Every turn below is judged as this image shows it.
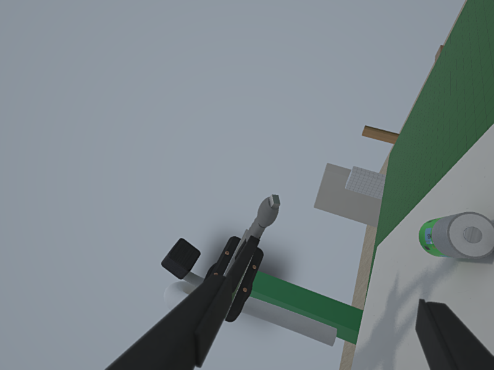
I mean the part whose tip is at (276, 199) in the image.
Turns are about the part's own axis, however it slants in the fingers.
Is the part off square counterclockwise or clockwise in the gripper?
counterclockwise
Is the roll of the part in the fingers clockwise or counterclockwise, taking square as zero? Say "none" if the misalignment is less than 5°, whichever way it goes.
counterclockwise
